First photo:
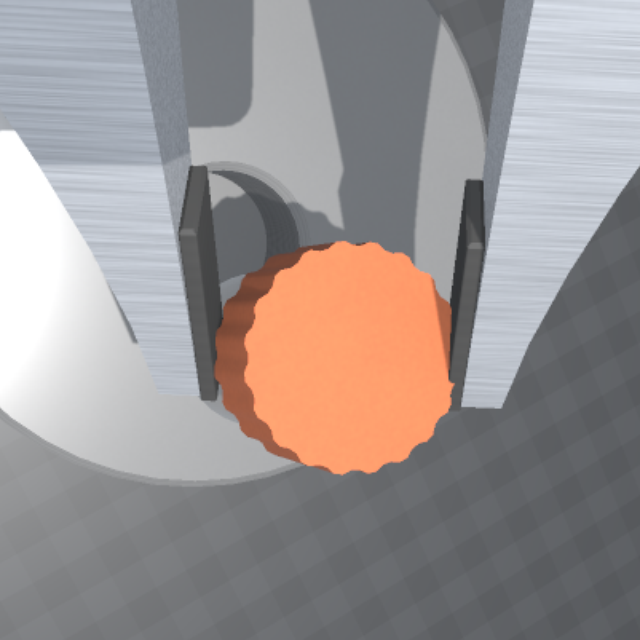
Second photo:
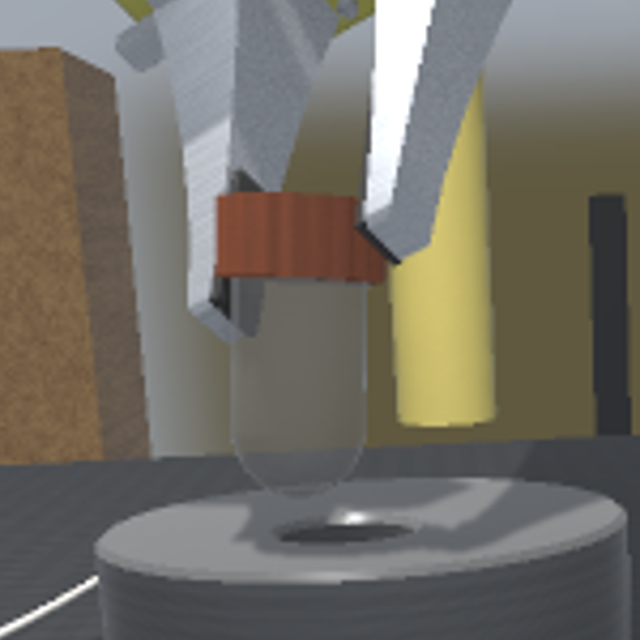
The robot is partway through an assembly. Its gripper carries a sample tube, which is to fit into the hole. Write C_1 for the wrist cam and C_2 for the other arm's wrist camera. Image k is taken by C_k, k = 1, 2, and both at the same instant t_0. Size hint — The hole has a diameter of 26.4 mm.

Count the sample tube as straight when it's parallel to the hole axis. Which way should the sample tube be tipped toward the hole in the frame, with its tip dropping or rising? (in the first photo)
rising

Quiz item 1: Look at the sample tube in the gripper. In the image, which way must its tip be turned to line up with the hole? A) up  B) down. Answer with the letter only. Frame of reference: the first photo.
A

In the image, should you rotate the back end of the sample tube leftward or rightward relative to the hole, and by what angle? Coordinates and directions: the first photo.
Leftward, 3°

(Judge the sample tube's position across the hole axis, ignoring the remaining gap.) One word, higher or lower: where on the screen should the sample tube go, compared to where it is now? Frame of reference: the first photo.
higher

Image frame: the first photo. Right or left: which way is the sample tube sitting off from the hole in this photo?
left
